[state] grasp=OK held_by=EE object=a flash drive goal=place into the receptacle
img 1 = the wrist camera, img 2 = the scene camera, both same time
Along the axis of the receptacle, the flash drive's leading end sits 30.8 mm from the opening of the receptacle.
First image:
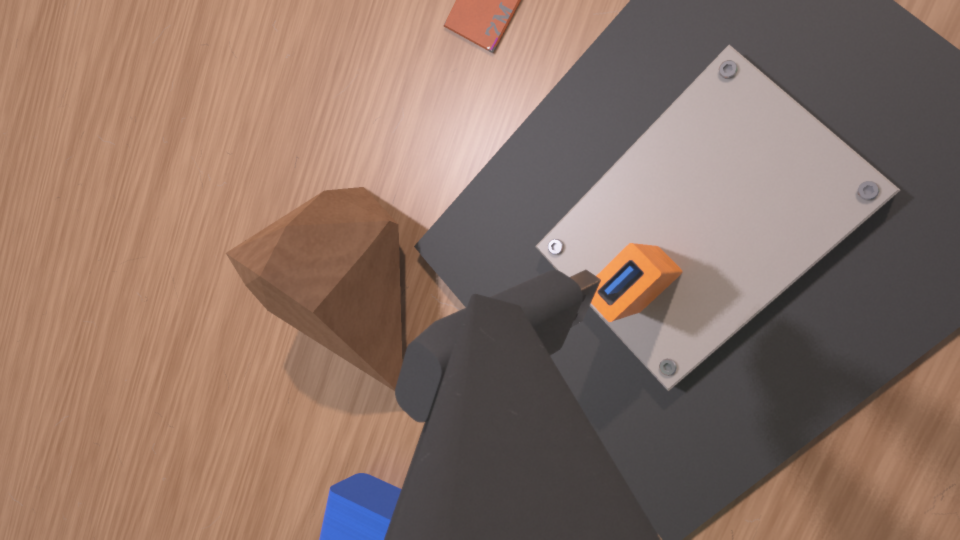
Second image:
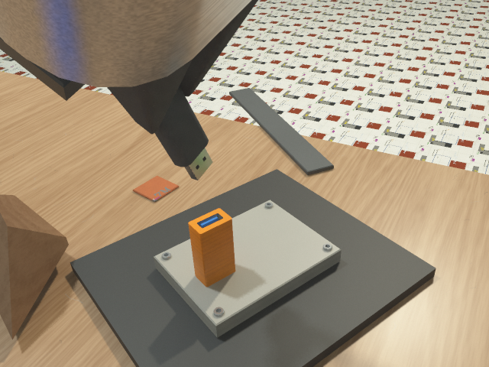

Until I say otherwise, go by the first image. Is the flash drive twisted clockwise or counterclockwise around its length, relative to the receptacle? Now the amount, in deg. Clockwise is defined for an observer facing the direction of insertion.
counterclockwise, 15.3°
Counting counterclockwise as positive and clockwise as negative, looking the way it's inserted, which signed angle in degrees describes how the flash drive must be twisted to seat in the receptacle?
-15.3°
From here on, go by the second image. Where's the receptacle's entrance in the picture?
x=210, y=220
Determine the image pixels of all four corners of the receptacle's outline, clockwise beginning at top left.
x=197, y=223, x=217, y=213, x=223, y=218, x=202, y=227
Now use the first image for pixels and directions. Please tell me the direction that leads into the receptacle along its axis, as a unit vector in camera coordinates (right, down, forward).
[0.42, -0.01, 0.91]
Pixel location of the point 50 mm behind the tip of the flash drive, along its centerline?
x=431, y=375
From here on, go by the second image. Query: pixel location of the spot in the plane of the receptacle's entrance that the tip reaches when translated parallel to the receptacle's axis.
x=207, y=222
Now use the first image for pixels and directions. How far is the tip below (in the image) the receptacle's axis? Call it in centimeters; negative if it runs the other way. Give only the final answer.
0.2
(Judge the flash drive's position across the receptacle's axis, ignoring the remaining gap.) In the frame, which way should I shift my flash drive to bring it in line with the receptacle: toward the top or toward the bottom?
top
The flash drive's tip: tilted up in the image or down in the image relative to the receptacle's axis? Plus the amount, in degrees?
up, 13.8°
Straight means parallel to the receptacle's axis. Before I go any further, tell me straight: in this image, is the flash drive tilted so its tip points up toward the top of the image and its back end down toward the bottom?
Yes
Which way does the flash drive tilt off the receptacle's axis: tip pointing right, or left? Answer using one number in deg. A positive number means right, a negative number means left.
15.6
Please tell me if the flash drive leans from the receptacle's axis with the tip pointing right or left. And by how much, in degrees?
right, 15.6°
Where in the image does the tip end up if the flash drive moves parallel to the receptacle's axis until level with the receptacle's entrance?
x=617, y=290
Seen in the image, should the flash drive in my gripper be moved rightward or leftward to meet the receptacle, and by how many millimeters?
Rightward, 1 mm
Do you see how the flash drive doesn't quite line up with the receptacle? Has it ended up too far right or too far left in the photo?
It's ended up too far left.
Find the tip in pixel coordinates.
x=584, y=295
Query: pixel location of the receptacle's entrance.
x=620, y=282
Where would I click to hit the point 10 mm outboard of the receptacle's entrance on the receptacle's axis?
x=610, y=283
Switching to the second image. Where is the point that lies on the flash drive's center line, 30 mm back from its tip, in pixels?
x=174, y=122
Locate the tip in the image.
x=202, y=170
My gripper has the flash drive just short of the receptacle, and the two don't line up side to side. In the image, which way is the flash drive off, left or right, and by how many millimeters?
Left, 1 mm
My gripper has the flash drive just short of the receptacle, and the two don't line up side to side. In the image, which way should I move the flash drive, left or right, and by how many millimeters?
Right, 1 mm
